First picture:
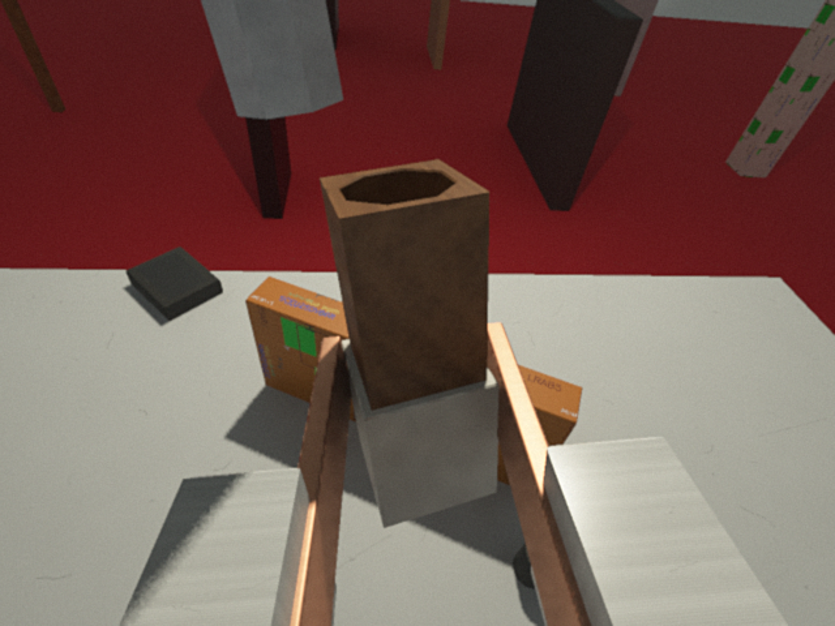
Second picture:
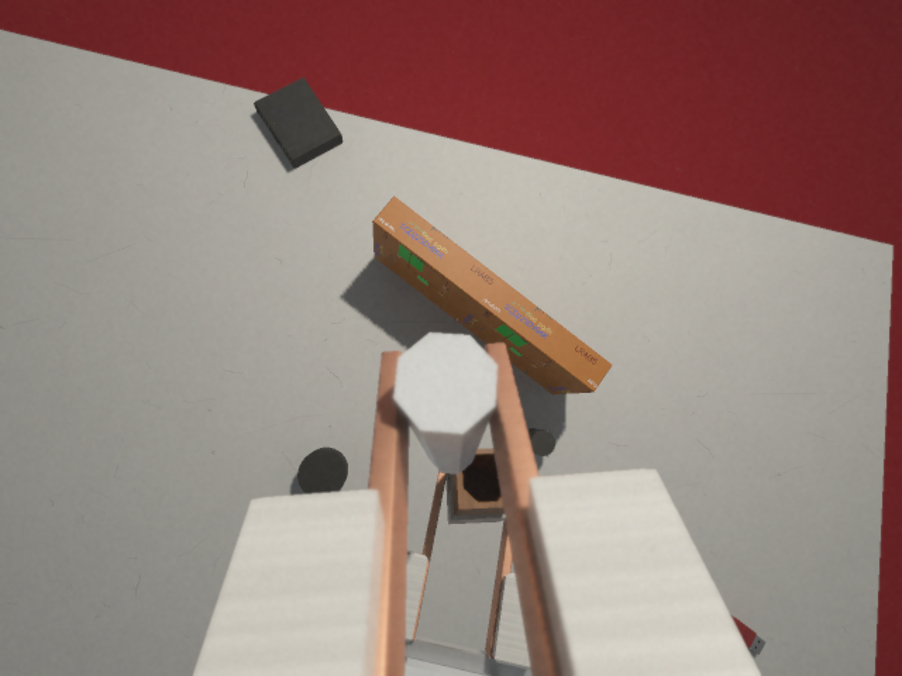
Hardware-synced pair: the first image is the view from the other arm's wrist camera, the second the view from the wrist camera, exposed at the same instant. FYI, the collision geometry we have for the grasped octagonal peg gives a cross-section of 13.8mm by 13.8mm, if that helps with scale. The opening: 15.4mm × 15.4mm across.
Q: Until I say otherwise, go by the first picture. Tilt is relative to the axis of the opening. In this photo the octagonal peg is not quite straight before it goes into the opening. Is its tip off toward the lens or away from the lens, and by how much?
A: Away from the lens, 5°

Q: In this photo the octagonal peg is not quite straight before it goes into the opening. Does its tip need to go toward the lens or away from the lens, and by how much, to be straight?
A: Toward the lens, 5°

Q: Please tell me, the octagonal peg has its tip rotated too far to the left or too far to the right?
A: Too far to the right.

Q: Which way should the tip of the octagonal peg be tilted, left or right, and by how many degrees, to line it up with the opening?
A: Left, 2 degrees

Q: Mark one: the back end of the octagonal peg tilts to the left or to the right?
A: left

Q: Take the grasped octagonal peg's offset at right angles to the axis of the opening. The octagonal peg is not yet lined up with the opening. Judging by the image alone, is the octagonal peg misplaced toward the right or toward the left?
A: Toward the left

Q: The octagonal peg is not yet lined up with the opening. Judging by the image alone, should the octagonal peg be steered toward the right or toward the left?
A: Toward the right

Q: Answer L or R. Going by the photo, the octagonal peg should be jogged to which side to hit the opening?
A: R

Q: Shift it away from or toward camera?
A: Toward

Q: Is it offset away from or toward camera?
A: Away

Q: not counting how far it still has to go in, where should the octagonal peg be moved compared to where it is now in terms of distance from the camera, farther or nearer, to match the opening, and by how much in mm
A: nearer, 5.4 mm
